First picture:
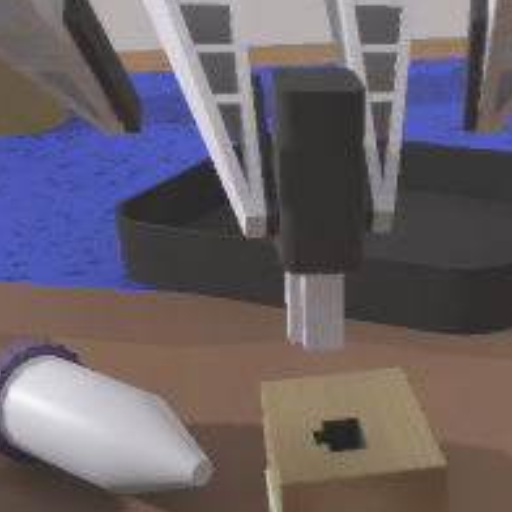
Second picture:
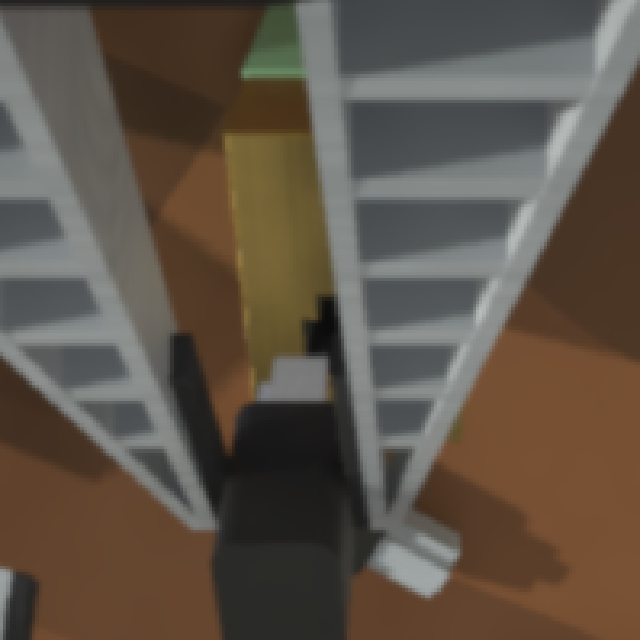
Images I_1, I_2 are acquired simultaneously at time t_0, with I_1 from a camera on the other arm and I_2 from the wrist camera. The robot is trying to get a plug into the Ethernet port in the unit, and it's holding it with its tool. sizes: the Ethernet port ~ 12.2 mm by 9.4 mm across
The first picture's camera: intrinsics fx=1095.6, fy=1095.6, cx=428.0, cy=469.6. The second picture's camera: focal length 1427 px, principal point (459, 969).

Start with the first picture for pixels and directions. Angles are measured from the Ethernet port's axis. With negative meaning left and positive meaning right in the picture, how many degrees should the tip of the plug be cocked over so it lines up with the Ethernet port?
3°
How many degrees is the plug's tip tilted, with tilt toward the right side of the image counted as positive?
-3°
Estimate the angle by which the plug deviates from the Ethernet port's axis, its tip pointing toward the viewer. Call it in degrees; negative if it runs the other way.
-1
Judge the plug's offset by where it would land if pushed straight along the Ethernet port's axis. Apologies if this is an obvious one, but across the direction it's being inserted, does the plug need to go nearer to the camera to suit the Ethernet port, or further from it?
nearer
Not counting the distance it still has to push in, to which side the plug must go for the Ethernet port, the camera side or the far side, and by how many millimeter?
To the camera side, 1.0 mm.
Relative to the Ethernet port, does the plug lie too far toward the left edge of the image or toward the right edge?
It lies too far toward the left edge.
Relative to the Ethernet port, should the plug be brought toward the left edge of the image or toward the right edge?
It should be brought toward the right edge.
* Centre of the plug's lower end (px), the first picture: (319, 336)
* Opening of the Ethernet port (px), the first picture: (344, 434)
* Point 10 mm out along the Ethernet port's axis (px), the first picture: (341, 387)
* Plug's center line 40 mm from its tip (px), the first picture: (317, 109)
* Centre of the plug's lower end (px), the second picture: (304, 400)
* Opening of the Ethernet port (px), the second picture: (345, 340)
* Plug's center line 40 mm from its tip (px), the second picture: (283, 585)
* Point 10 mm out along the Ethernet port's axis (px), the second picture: (338, 374)
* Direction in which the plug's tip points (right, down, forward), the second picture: [-0.01, -0.76, 0.65]
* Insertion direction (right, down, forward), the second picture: [0.04, -0.75, 0.66]
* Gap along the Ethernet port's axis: 19.9 mm
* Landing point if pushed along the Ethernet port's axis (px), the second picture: (320, 329)
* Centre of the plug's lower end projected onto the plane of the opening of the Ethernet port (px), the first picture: (326, 432)
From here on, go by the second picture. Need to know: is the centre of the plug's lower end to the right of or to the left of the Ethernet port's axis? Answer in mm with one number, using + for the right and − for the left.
-3.5
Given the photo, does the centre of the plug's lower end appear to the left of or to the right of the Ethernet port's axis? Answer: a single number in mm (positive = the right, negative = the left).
-3.5
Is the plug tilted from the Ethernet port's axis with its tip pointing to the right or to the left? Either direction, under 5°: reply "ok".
ok
